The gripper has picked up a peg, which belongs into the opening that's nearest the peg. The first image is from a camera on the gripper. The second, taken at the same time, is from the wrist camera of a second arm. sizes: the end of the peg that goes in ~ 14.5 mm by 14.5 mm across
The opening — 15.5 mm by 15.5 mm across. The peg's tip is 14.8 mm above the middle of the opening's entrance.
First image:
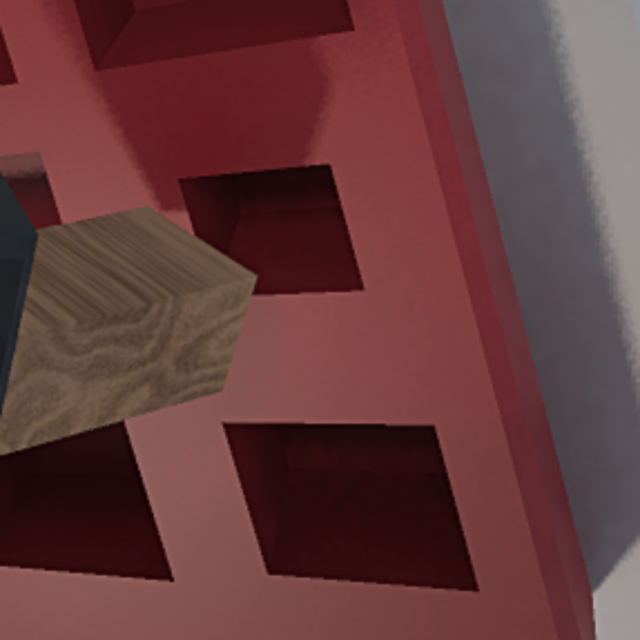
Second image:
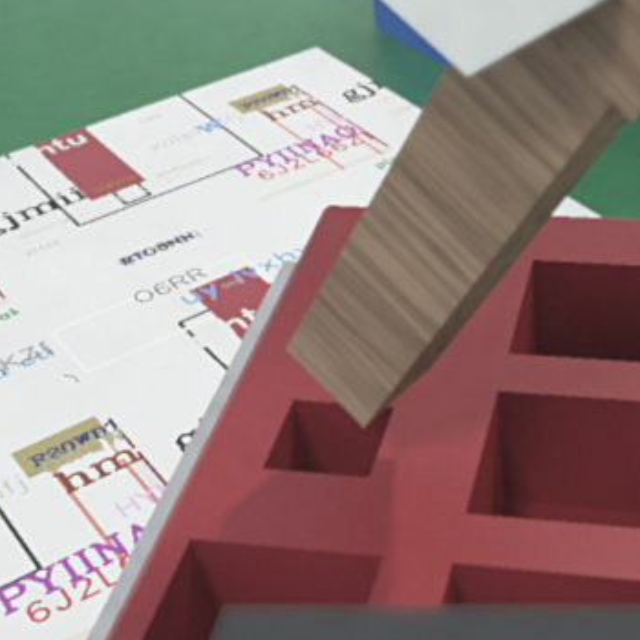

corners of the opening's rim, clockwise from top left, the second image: (293, 399), (394, 406), (369, 477), (262, 468)
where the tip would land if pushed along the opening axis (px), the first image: (207, 234)
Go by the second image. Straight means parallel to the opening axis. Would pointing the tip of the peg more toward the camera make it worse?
No
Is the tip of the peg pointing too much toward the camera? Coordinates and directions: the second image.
No
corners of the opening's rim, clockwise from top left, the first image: (177, 178), (330, 163), (365, 290), (212, 297)
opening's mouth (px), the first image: (269, 233)
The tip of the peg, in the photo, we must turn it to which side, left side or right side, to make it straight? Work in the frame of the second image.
right
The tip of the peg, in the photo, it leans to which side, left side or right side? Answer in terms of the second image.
left
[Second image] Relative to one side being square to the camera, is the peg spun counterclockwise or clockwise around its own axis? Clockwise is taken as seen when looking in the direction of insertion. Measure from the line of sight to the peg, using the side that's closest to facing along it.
clockwise
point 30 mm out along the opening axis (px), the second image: (297, 257)
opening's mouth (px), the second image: (329, 437)
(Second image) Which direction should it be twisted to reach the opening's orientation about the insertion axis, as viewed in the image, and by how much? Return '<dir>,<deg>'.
counterclockwise,25.4
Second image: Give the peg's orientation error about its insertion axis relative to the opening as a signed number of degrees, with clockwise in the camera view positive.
25.4°
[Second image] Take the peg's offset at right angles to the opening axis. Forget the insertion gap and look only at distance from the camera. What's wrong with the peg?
Too close to the camera.
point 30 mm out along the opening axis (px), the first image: (227, 374)
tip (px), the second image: (359, 359)
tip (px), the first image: (184, 296)
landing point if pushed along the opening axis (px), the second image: (372, 442)
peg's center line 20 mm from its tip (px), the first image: (36, 333)
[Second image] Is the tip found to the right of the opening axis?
yes
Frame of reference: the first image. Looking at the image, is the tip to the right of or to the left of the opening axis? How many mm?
left, 5.8 mm
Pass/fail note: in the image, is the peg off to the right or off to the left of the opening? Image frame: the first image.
Off to the left
